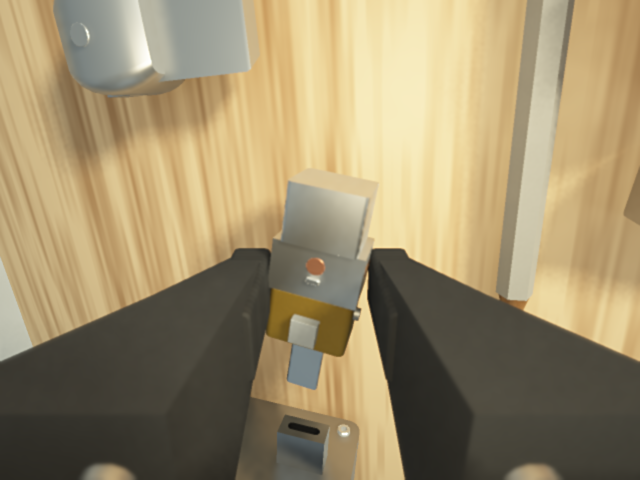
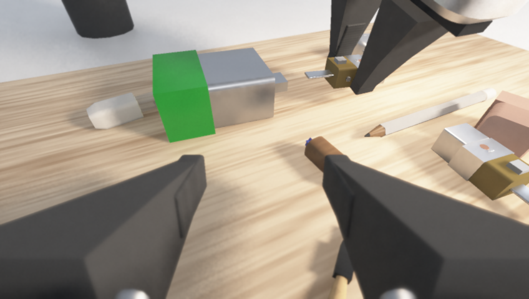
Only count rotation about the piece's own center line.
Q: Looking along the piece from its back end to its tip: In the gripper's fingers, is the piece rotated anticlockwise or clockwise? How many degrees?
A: Clockwise, 15°

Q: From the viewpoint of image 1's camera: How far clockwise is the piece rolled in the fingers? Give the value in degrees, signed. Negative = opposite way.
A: +15
